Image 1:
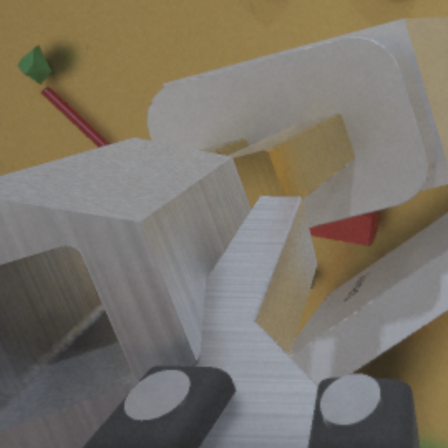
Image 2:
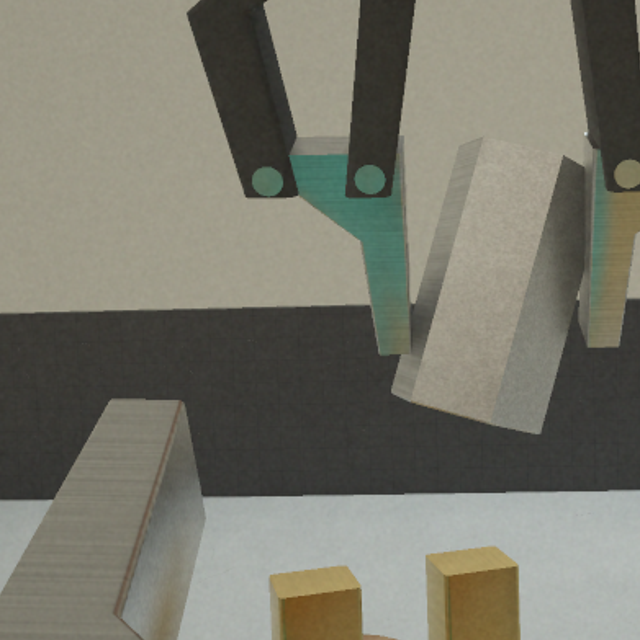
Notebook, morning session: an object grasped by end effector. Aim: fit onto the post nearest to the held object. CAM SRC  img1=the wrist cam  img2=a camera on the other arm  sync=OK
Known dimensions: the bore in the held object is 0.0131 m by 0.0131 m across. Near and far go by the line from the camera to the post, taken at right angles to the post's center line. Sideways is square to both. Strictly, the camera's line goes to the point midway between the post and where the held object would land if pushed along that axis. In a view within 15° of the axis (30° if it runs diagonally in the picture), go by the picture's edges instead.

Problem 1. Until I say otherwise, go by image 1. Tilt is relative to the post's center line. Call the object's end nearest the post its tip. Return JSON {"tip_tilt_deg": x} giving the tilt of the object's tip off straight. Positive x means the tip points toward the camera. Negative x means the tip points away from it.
{"tip_tilt_deg": -18}

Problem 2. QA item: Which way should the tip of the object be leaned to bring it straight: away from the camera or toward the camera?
The tip should be leaned 18° toward the camera.

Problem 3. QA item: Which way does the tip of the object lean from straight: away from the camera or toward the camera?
The tip leans 18° away from the camera.

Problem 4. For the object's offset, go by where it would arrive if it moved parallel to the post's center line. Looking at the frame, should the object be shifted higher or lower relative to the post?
Lower

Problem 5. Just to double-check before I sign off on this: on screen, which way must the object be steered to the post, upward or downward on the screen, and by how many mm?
Downward, 2.0 mm
